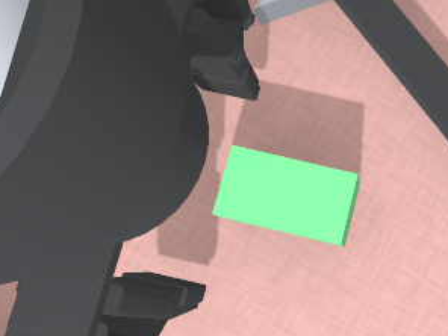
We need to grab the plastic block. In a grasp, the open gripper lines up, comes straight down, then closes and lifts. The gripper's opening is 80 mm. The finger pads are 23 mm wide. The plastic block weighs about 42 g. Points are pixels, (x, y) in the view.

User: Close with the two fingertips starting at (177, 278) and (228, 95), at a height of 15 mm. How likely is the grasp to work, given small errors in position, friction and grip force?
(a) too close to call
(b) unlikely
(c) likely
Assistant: a
